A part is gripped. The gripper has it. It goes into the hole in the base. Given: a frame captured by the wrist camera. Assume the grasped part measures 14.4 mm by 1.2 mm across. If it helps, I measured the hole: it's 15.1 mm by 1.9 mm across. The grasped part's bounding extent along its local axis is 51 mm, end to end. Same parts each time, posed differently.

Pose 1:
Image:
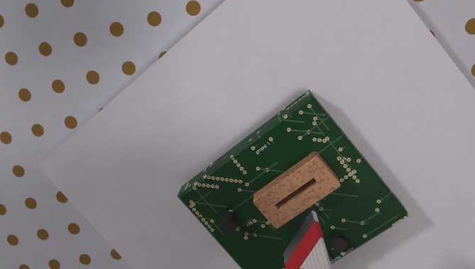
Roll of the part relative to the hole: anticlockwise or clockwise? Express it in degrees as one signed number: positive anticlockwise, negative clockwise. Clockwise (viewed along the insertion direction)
24

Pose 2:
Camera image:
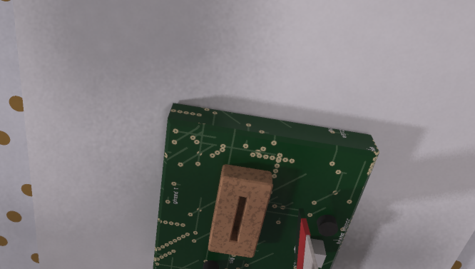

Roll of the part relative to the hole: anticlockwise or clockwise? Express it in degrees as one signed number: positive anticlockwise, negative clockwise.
8

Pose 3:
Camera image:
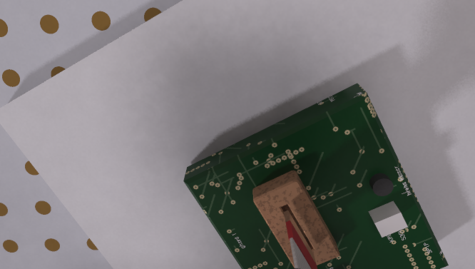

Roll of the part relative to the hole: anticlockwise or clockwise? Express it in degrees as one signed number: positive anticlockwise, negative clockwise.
0

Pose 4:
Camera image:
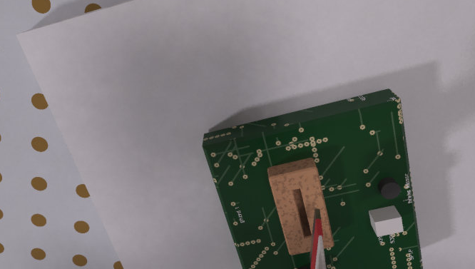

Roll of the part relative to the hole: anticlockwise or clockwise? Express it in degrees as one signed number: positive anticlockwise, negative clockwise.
-16

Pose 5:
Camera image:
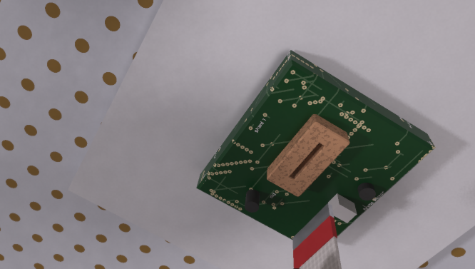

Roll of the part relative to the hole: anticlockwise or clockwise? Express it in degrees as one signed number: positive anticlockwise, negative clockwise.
0

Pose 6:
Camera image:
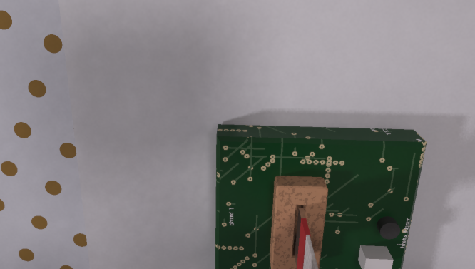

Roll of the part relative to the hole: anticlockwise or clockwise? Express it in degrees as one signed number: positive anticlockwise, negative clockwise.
0
